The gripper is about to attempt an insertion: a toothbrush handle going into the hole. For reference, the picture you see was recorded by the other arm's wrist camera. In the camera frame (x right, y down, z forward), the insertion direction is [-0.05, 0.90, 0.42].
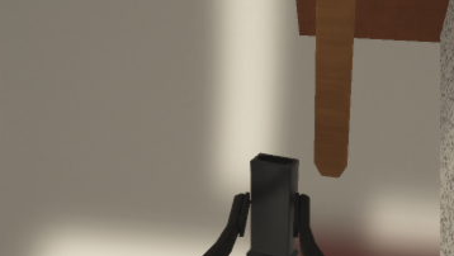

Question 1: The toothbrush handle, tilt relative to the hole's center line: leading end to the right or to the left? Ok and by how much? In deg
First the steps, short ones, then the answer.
Leading end at (330, 175)
30 mm back along its center line: (333, 83)
If it were straight, that would be at (337, 82)
The difference has a component of 4.2 px to the left
At about 3.4 px/mm, that's 4.2 / 3.4 = 1.2 mm
Its back end leans asin(1.2 / 30) = 2° that way, so its leading end points to the right
So: 2° right

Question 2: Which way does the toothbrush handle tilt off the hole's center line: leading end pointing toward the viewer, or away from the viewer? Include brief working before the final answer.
If it were straight, the toothbrush handle would be seen about 67° from end-on
It's seen about 63° from end-on
Its back end leans 67 - 63 = 4° toward the viewer, so its leading end points away from the viewer
So: Away

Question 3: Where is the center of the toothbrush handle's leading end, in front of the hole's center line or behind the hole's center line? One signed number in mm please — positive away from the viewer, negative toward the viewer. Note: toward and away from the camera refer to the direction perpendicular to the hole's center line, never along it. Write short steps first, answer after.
Leading end at (330, 175), hole at (274, 159)
Gap along the axis ≈ 0.2 mm
Pushed straight in, it lands at (330, 175)
Its miss has a component of 13.6 px toward the viewer
Scale that way ≈ 1.16 px/mm
Offset = 13.6 / 1.16 = 11.7 mm
So: -11.7

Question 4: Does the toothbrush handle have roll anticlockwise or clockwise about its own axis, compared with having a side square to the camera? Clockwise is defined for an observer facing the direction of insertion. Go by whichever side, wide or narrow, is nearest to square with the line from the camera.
Clockwise

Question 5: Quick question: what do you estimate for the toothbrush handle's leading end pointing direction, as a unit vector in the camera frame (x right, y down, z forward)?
[-0.01, 0.88, 0.47]

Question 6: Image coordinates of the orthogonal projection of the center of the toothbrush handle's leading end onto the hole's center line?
(274, 159)

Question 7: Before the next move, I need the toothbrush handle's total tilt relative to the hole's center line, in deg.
4
